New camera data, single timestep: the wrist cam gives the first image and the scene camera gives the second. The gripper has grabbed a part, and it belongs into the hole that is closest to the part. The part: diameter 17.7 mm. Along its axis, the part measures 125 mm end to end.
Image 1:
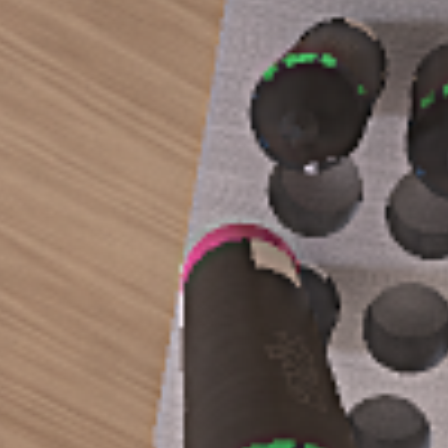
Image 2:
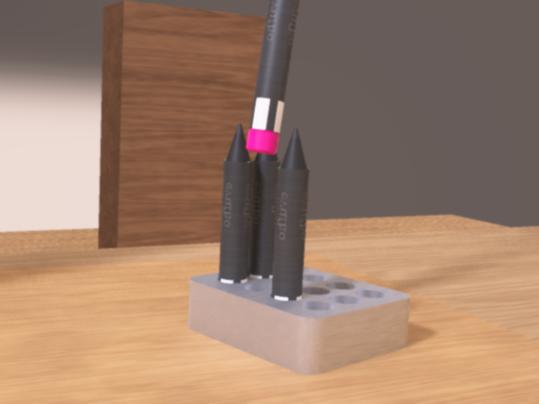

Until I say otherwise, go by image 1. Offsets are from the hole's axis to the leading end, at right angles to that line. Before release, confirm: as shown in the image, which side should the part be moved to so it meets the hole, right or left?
Right
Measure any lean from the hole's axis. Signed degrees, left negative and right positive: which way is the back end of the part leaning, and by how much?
+9°
